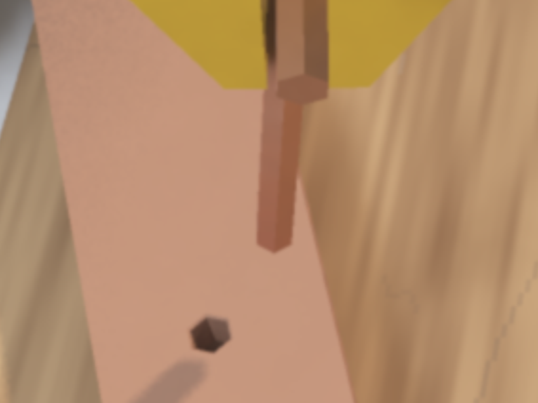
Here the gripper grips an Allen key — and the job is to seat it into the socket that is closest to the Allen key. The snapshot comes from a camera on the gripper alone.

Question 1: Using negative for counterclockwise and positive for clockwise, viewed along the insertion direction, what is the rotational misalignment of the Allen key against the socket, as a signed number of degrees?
+11°
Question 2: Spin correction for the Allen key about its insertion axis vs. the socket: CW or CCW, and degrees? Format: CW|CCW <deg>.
CCW 11
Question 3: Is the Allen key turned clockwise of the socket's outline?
Yes.
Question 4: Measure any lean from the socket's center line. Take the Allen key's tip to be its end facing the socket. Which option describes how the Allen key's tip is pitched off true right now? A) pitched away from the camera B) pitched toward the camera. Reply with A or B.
A
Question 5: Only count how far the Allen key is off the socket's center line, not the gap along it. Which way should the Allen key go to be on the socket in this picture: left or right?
left
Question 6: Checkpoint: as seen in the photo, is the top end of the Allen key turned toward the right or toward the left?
right
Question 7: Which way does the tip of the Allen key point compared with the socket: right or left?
Left
